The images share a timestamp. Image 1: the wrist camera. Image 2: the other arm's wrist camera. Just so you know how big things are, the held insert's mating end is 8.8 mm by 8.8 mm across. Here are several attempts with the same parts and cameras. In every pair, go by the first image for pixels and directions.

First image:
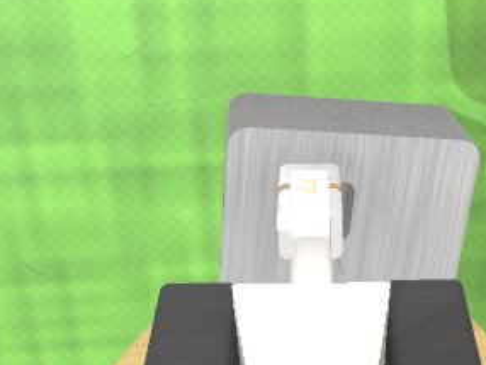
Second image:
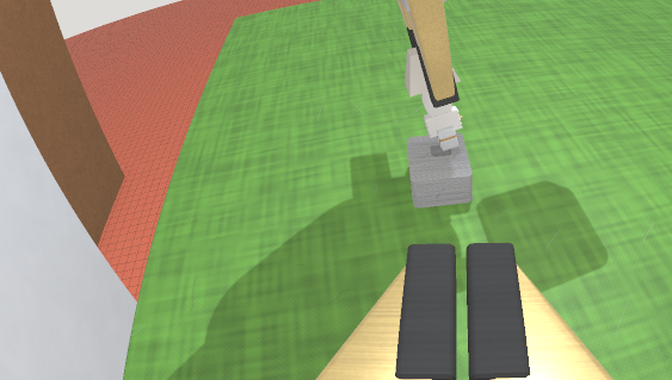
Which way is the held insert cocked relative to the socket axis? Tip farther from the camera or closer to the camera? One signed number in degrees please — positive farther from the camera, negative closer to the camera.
-9
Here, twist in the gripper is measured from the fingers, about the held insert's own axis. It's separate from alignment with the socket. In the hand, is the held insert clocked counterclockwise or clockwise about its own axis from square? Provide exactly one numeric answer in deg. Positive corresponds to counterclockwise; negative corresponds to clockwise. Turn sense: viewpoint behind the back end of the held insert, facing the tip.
0
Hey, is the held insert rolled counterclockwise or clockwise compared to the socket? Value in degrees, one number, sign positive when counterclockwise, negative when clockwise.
7
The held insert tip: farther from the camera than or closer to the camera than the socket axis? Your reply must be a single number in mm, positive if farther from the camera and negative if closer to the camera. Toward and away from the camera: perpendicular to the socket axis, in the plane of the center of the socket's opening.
-5
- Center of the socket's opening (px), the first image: (320, 210)

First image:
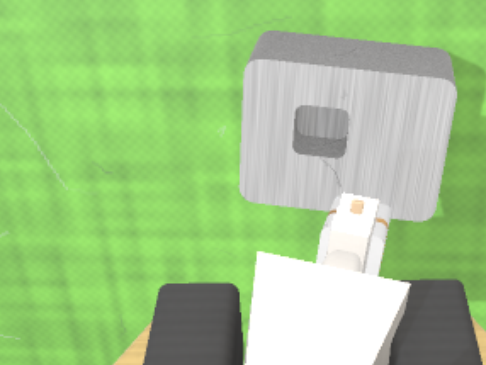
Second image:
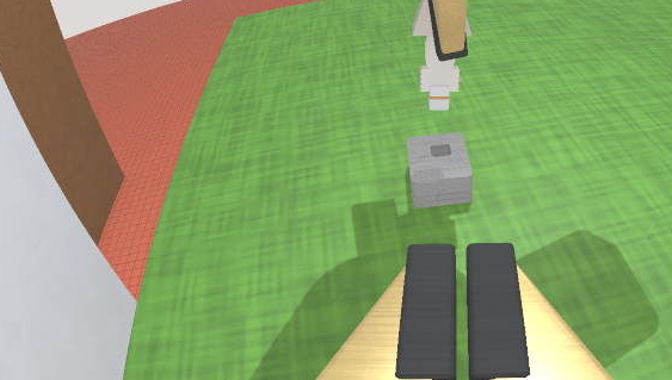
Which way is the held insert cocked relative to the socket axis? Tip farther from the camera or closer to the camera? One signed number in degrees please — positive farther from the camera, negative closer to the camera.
5
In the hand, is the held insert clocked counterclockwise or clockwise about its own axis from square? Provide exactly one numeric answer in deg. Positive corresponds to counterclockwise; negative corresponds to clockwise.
-9
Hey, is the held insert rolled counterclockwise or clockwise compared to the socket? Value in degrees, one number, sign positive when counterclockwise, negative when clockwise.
-2
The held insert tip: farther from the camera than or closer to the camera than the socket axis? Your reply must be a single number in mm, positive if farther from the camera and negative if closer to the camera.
0
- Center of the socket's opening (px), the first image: (320, 132)

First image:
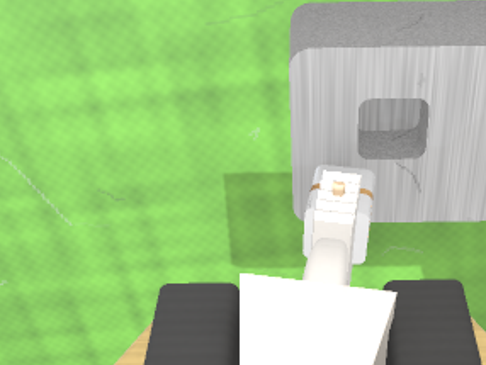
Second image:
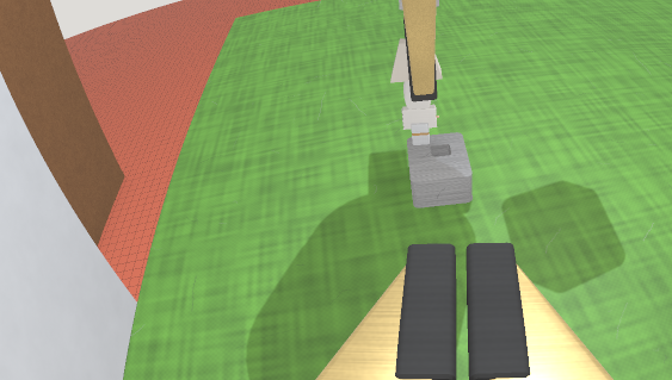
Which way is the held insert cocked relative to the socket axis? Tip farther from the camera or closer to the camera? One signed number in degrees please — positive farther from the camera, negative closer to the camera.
2
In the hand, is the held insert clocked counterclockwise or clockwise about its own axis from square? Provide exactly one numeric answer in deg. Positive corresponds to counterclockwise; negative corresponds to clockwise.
-3
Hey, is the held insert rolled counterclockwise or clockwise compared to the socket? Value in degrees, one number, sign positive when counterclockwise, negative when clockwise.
-3
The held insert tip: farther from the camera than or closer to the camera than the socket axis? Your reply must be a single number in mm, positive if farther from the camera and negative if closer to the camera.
8
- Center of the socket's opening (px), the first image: (392, 129)

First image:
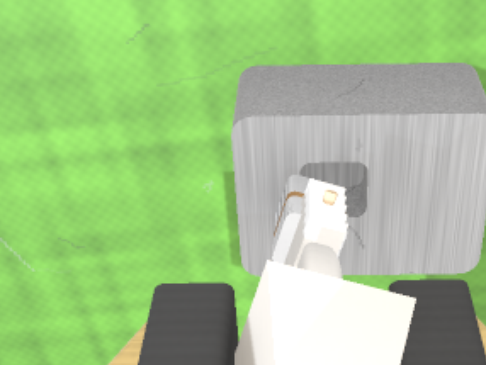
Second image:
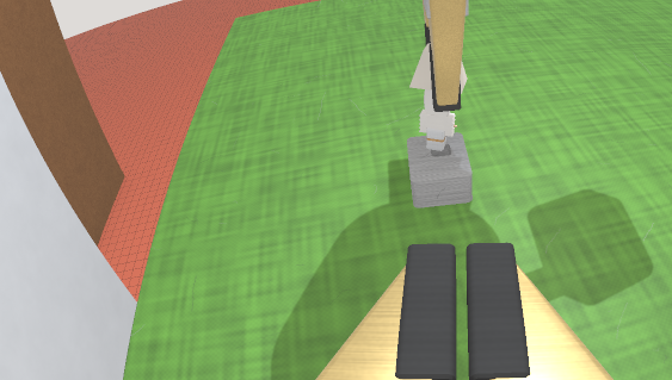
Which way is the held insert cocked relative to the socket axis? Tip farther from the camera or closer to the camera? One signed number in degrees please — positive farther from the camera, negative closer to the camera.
5
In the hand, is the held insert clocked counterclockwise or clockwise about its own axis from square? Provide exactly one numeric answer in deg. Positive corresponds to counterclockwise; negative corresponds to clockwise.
-18
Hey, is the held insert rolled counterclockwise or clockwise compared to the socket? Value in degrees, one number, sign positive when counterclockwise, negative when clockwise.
-18
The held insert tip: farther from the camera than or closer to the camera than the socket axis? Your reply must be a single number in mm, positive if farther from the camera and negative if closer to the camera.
2
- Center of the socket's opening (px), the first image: (333, 190)

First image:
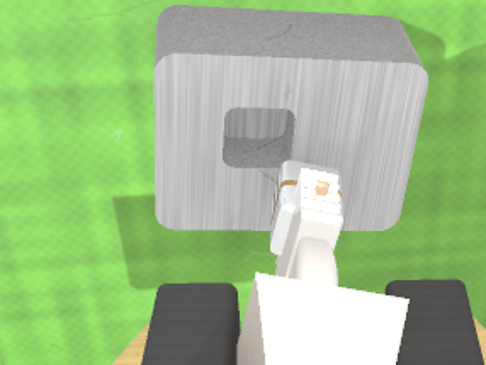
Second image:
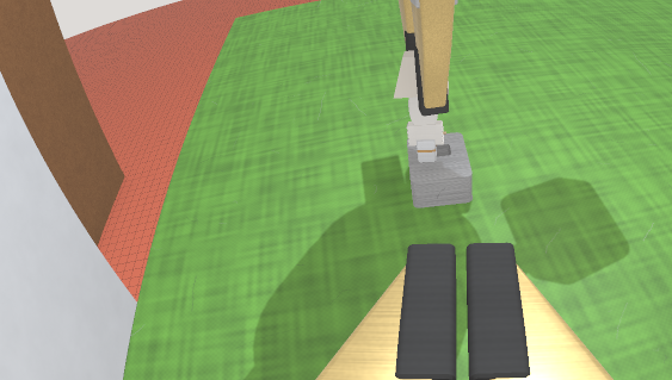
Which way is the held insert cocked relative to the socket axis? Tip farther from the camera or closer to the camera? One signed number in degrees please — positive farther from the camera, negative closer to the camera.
2
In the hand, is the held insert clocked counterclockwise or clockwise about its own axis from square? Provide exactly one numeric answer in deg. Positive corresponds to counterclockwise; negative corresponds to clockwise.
-14
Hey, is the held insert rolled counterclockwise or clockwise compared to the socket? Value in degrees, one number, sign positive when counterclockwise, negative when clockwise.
-7
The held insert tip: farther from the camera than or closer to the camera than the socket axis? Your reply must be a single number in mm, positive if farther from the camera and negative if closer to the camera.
9
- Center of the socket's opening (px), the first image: (258, 138)
